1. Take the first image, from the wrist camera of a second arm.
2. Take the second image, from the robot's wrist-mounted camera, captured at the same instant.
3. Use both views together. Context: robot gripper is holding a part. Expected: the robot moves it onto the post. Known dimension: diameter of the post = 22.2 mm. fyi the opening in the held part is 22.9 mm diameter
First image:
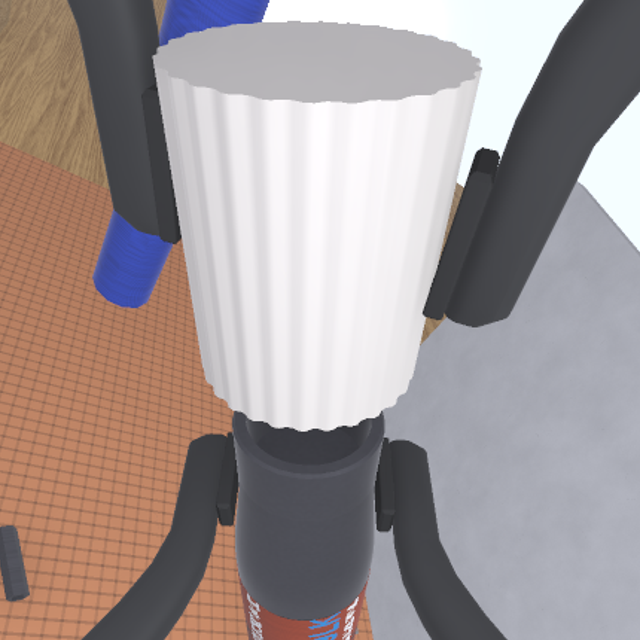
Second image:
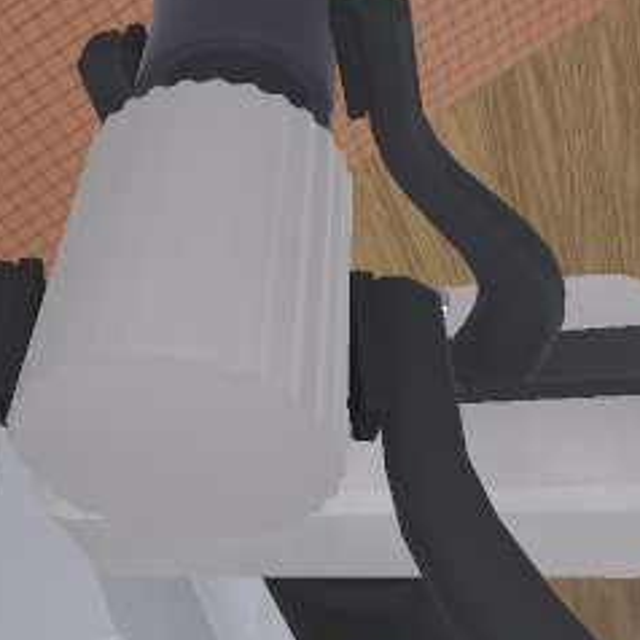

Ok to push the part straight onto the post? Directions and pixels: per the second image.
Yes. It's lined up and straight, so slide it straight on.
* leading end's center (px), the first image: (308, 355)
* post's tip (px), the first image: (308, 417)
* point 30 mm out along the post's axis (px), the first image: (316, 207)
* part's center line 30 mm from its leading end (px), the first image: (317, 75)
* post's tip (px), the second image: (231, 120)
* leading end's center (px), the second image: (217, 190)
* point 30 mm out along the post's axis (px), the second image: (197, 335)
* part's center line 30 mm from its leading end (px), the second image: (176, 441)
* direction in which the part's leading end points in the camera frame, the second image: [0.13, -0.75, 0.65]
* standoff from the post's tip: 11.1 mm
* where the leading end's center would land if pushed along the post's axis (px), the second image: (228, 121)
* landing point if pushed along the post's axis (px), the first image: (306, 417)
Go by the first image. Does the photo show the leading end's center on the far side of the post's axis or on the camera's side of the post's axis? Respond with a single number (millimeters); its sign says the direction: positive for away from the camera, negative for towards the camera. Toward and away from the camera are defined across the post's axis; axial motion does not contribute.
0.0
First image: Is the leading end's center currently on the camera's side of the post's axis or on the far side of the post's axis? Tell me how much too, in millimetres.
0.0 mm
